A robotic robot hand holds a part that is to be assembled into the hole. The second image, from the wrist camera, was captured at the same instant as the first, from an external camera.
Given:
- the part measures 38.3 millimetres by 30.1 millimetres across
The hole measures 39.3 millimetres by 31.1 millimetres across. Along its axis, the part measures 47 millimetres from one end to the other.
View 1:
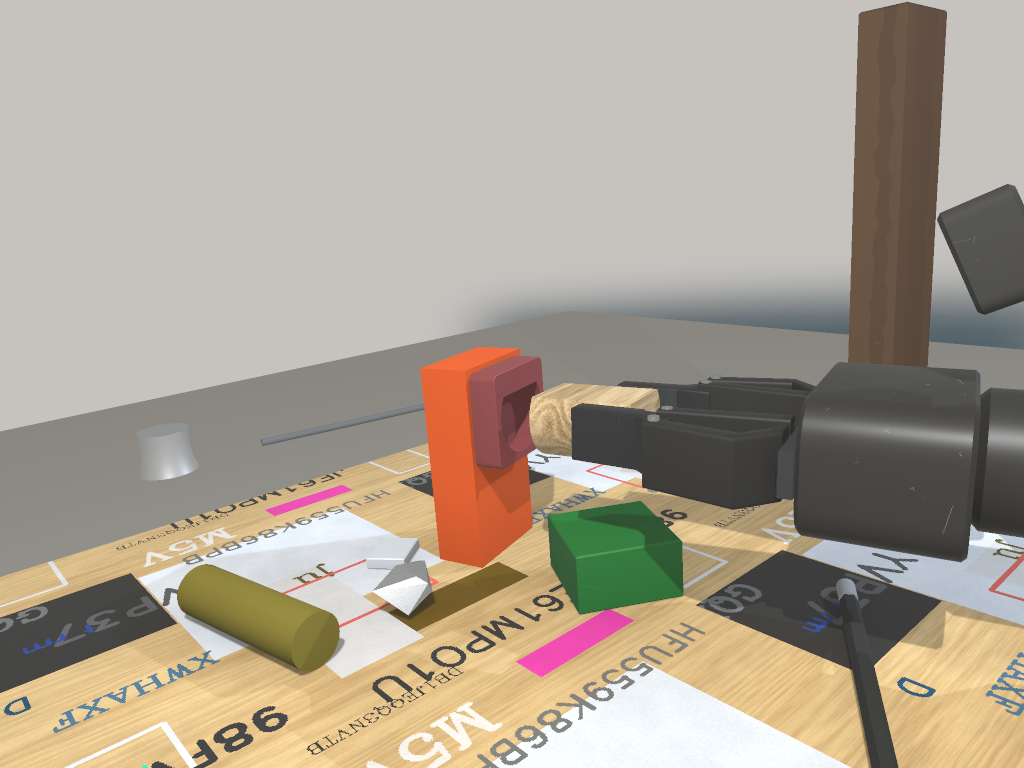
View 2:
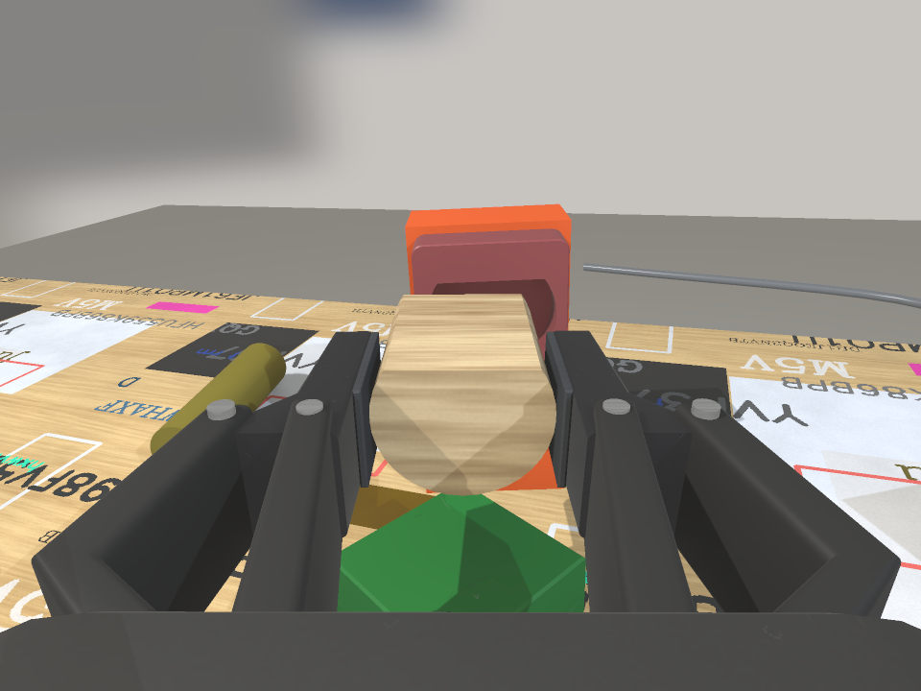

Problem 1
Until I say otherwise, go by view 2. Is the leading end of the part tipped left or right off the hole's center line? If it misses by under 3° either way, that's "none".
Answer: none
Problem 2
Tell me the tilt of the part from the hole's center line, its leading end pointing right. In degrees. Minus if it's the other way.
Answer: 0
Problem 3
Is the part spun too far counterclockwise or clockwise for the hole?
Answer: Clockwise
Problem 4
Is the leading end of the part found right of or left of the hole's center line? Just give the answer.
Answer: left
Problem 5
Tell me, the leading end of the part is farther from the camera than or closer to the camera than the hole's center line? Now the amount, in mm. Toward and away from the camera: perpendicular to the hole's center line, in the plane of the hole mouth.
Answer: closer, 3.7 mm
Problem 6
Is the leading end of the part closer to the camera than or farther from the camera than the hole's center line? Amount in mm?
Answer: closer, 3.7 mm
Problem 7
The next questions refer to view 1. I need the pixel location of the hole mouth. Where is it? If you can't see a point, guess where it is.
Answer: [522, 411]
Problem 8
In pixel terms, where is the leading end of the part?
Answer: [549, 412]
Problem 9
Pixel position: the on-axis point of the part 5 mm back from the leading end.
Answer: [559, 413]
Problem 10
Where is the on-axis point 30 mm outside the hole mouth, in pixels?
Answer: [577, 416]
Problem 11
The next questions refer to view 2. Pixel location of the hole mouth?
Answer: [491, 317]
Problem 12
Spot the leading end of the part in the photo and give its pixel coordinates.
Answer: [462, 332]
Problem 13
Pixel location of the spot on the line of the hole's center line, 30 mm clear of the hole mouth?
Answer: [496, 357]
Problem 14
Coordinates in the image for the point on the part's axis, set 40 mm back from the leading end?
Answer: [462, 402]
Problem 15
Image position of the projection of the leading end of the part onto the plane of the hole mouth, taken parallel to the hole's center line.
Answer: [462, 307]
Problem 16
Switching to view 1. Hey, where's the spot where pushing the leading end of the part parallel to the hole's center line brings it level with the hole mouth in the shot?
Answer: [512, 409]
